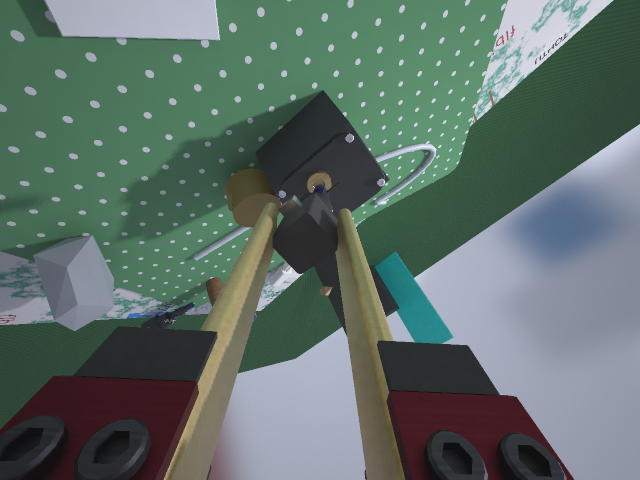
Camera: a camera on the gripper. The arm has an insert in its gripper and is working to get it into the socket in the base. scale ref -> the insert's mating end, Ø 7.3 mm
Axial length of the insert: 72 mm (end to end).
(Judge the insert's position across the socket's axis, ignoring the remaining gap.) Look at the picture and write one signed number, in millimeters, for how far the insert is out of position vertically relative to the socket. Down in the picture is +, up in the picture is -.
-4 mm

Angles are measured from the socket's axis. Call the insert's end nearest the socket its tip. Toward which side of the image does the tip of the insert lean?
Right
